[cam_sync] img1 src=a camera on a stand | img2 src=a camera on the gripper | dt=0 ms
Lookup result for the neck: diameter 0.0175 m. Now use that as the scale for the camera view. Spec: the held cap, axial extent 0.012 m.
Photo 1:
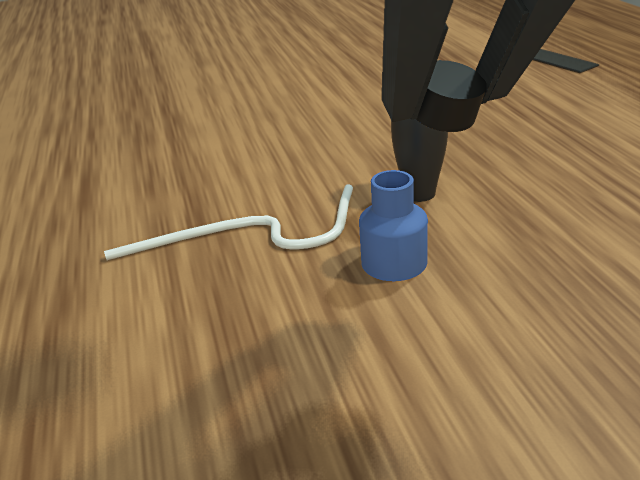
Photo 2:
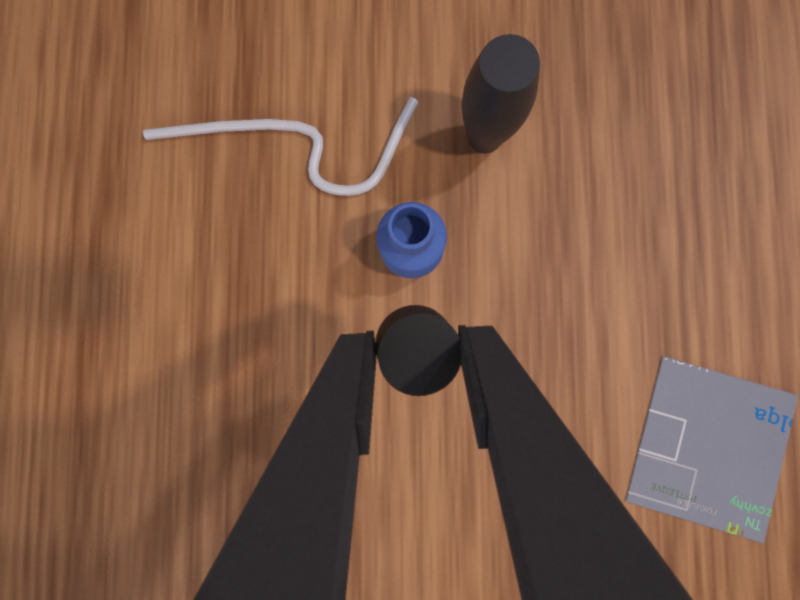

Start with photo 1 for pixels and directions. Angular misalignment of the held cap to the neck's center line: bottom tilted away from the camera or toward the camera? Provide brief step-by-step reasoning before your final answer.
Bottom at [441, 112]
10 mm back along its center line: [449, 85]
If it were straight, that would be at [442, 82]
The difference has a component of 2.1 px toward the camera
At about 1.16 px/mm, that's 2.1 / 1.16 = 1.8 mm
Its top leans asin(1.8 / 10) = 10° that way, so its bottom points away from the camera
So: away
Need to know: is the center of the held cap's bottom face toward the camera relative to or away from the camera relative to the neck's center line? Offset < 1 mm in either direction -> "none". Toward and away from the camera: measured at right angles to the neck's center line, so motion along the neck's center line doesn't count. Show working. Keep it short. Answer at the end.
Photo 1: bottom at [441, 112], neck at [391, 179]
Photo 2: bottom at [414, 343], neck at [410, 225]
Let g be the gap along the axis, d the offset away from photo 1's camera, and s the offset to the right in photo 1
s ≈ 18.0 mm
In photo 1 it looks 20.9 mm out along the axis: 0.88 g + 0.47 d - 0.02 s = 20.9
In photo 2 it looks -32.2 mm out along the axis: 0.23 g + 0.88 d - 0.41 s = -32.2
Solving: g = 45.6 mm, d = -40.1 mm
So: toward
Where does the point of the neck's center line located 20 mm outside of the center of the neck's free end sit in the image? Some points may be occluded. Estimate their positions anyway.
[390, 134]
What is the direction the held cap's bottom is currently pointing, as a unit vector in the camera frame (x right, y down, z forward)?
[-0.12, 0.70, 0.70]
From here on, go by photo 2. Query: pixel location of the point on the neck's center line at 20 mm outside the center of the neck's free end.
[410, 212]
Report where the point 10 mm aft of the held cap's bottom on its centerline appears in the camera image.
[419, 352]
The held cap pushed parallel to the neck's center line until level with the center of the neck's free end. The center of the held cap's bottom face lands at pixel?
[414, 342]
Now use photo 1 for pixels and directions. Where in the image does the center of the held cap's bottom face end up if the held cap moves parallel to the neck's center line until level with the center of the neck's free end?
[439, 232]
